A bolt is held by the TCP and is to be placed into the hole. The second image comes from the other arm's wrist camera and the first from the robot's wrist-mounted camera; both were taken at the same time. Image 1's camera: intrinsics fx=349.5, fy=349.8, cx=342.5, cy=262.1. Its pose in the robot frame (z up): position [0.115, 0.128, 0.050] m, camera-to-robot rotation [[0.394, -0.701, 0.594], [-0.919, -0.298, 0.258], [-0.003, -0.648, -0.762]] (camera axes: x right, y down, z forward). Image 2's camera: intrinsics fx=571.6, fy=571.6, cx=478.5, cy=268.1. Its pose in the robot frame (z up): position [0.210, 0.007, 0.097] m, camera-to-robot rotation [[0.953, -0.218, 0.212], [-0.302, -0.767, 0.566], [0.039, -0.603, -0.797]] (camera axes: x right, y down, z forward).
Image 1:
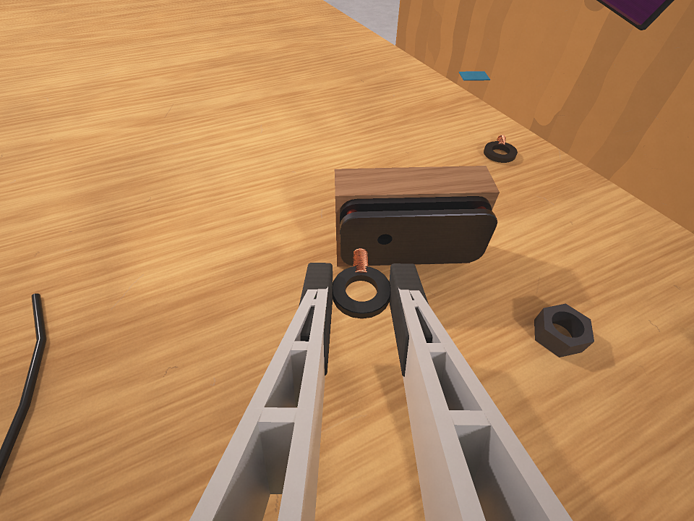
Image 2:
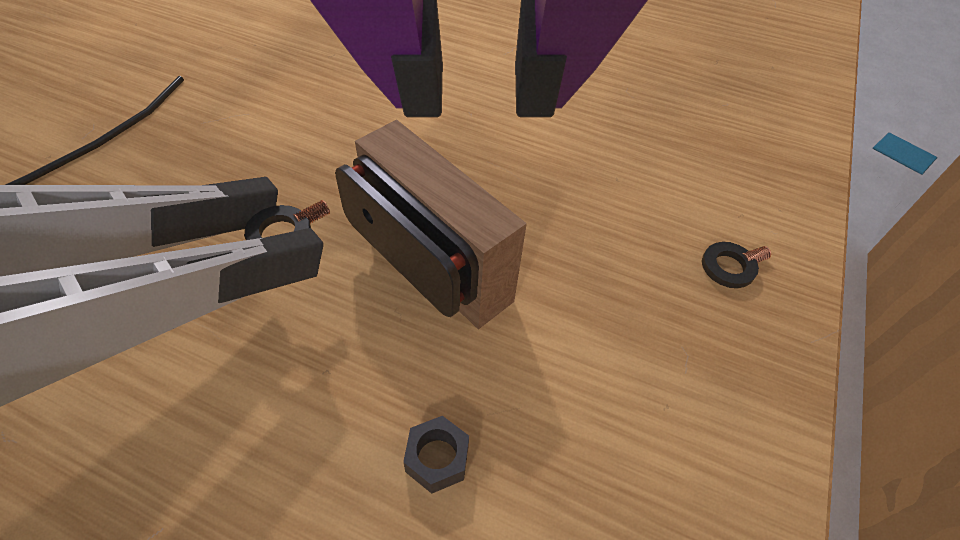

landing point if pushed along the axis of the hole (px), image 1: [358, 235]
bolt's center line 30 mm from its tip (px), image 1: [361, 315]
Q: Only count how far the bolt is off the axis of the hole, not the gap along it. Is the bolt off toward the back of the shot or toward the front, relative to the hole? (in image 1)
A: Toward the front
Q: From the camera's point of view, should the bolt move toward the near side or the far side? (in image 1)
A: Toward the far side.
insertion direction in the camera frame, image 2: [0.74, -0.52, 0.43]
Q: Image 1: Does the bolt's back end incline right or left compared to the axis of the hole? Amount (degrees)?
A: left, 3°
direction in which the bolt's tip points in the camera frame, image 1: [0.02, -0.76, 0.65]
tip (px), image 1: [360, 253]
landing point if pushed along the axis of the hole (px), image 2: [348, 194]
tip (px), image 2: [326, 206]
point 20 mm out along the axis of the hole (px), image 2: [321, 243]
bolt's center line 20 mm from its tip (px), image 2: [275, 232]
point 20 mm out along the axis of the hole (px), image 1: [390, 275]
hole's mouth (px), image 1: [384, 239]
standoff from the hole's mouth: 9.9 mm
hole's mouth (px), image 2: [367, 216]
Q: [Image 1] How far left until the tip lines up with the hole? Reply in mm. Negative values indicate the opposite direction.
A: -10.9
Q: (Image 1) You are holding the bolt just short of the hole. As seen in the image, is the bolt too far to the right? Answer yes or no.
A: No
